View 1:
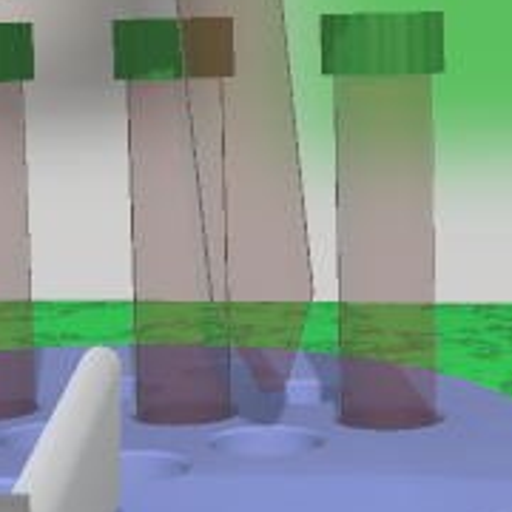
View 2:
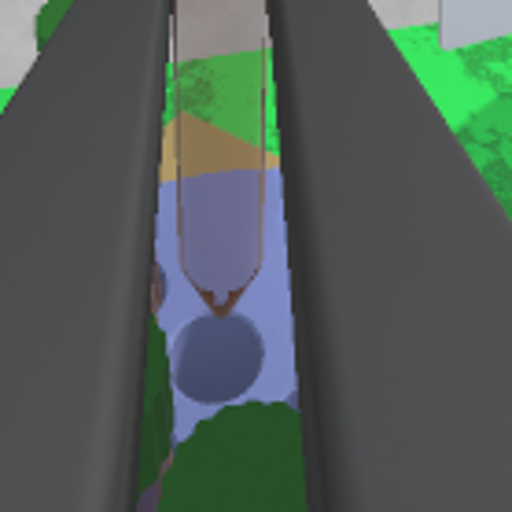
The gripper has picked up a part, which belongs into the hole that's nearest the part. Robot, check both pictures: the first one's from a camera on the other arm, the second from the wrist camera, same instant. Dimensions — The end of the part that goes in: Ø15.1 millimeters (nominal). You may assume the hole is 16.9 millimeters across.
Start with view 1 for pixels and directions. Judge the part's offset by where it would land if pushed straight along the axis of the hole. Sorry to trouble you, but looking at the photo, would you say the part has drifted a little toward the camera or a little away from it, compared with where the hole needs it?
toward
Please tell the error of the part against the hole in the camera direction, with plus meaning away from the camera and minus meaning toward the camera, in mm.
-2.3 mm
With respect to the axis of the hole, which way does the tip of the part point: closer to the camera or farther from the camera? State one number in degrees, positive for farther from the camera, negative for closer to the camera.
+2
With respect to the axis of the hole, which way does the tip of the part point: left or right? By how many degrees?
Right, 5°
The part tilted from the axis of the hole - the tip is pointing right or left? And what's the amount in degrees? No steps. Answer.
Right, 5°
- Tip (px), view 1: (272, 388)
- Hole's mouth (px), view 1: (265, 440)
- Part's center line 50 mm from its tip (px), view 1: (234, 47)
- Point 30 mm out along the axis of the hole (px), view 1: (260, 239)
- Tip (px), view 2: (221, 307)
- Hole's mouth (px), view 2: (214, 353)
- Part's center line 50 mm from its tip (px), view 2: (220, 84)
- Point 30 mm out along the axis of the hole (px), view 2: (202, 218)
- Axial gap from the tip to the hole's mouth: 8.2 mm
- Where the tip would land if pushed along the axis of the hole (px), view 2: (224, 343)
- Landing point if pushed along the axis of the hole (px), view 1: (274, 443)
